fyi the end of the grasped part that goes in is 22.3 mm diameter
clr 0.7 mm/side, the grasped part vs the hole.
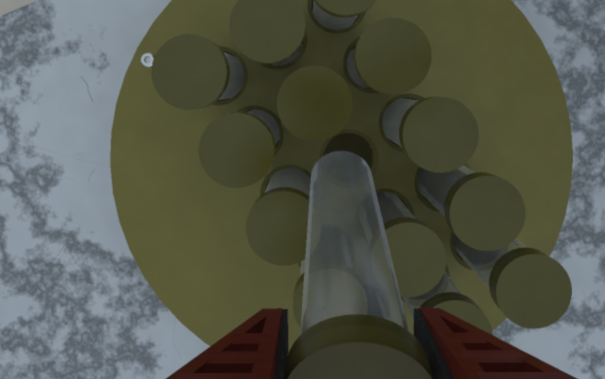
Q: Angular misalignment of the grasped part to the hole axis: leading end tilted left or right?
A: right

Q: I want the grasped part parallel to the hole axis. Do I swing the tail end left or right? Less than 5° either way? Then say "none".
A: none

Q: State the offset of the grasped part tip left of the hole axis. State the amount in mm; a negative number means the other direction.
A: +6.8

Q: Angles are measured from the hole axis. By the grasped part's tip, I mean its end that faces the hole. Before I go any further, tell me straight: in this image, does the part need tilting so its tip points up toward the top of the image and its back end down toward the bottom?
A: No

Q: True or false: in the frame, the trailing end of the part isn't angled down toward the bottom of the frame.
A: False

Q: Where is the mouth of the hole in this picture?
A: x=348, y=158

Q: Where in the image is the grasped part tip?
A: x=341, y=177

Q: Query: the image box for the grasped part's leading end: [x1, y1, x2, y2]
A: [314, 152, 368, 201]

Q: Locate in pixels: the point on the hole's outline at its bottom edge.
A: x=348, y=184

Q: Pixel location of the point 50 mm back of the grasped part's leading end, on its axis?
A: x=349, y=274

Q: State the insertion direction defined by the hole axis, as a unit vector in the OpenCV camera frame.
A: [0.01, -0.02, 1.00]

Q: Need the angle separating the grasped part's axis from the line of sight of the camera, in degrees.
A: 28°

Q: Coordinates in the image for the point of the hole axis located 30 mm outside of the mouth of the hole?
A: x=356, y=172

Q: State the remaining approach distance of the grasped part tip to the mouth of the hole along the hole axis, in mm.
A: Hard to tell from nearly end-on: roughly 25 to 45 mm. A look from the side would help.

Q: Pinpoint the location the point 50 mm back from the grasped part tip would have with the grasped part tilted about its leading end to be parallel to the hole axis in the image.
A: x=357, y=224

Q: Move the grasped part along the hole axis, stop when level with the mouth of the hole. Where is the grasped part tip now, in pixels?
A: x=334, y=158
